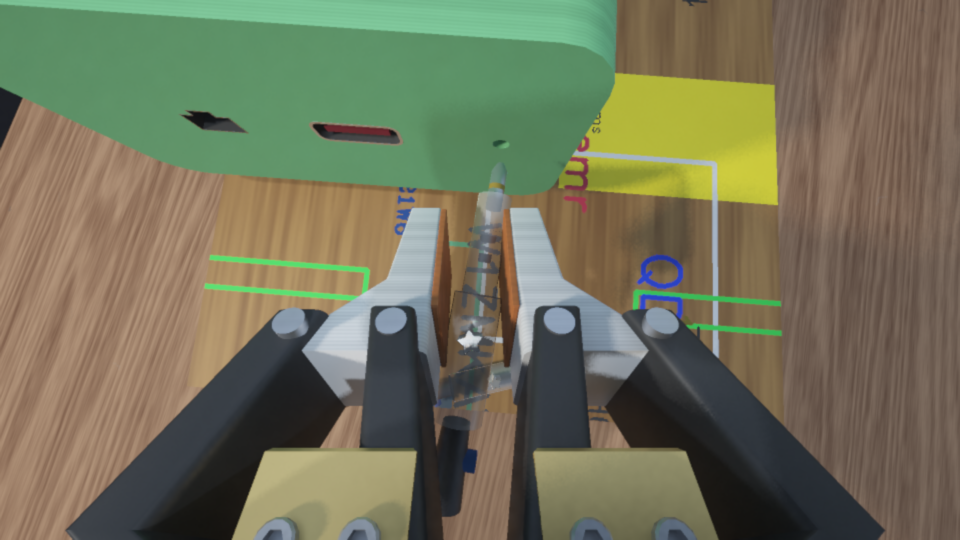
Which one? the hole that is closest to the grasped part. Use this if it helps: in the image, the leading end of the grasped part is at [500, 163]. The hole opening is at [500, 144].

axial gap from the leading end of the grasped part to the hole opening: 8 mm
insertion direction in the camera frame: [0.08, -0.99, 0.12]
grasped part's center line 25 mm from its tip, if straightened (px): [493, 266]

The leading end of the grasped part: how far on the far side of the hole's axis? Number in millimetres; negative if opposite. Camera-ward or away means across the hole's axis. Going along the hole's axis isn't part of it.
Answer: -5

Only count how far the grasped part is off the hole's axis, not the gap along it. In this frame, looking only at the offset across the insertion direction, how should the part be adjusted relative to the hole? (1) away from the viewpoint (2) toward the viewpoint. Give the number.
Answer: 1
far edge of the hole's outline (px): [500, 148]
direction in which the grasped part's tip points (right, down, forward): [0.17, -0.98, 0.12]
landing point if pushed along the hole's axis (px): [503, 133]

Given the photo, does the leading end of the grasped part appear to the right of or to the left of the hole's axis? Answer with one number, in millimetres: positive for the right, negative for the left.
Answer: 0
